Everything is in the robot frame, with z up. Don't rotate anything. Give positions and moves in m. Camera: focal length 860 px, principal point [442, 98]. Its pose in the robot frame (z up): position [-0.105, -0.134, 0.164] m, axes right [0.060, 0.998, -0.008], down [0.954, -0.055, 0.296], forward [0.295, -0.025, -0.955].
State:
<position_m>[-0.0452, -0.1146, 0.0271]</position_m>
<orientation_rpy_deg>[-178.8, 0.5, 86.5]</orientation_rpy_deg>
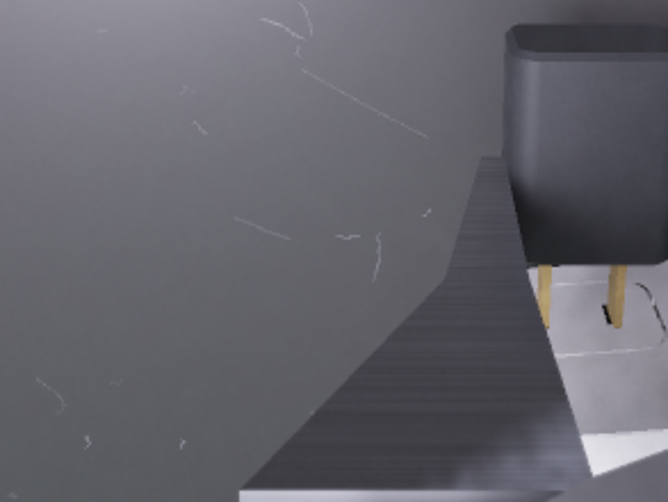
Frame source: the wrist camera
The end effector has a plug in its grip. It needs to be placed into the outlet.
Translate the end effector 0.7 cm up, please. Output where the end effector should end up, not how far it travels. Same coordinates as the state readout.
[-0.0452, -0.1146, 0.0341]
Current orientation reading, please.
[-178.8, 0.5, 86.5]
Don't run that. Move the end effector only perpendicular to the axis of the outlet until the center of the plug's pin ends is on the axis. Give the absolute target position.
[-0.0452, -0.1142, 0.0197]
